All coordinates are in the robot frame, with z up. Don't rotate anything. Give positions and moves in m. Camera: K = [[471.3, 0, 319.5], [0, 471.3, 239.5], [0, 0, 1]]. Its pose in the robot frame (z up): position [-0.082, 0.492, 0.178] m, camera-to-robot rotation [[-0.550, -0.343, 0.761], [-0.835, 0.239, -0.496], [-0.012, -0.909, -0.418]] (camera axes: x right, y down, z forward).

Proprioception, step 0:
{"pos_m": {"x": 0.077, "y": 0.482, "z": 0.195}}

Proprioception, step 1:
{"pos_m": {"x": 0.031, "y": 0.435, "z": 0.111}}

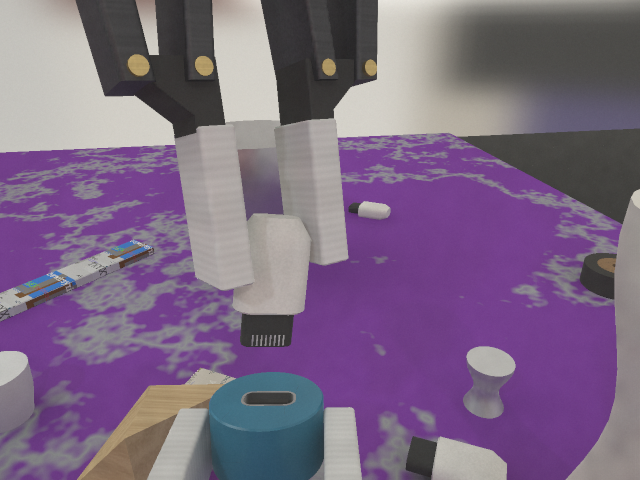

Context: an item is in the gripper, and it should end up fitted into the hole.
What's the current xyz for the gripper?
{"x": 0.031, "y": 0.435, "z": 0.111}
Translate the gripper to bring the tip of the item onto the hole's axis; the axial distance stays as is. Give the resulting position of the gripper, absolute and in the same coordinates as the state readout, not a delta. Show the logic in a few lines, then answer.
Now at {"x": 0.031, "y": 0.435, "z": 0.111}
Move by {"x": 0.001, "y": -0.001, "z": 0.000}
x: 0.031 + 0.001 = 0.032
y: 0.435 - 0.001 = 0.434
z: 0.111 + 0.000 = 0.111
Answer: {"x": 0.032, "y": 0.434, "z": 0.111}
